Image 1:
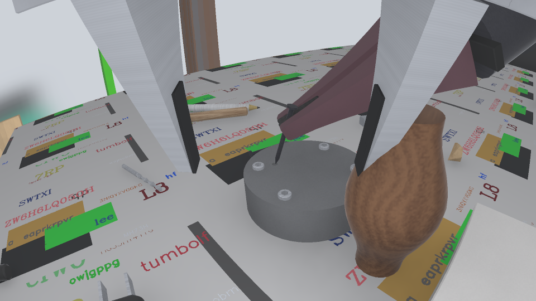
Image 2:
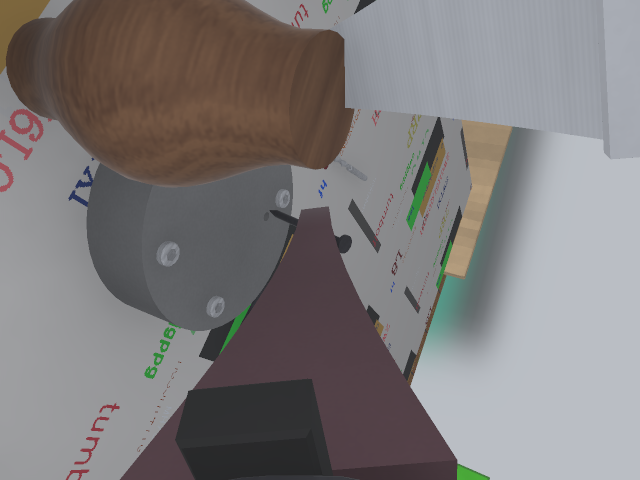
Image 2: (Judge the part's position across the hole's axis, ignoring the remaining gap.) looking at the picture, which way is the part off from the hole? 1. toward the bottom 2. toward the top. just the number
2
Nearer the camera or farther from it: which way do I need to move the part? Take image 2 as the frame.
Farther from it.
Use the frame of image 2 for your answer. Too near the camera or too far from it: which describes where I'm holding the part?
Too near the camera.
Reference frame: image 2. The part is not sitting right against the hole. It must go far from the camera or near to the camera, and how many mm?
Far from the camera, by 2.0 mm.
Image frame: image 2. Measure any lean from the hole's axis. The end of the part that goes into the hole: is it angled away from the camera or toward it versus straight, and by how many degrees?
Away from the camera, 14°
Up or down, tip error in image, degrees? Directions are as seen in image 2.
Up 7°
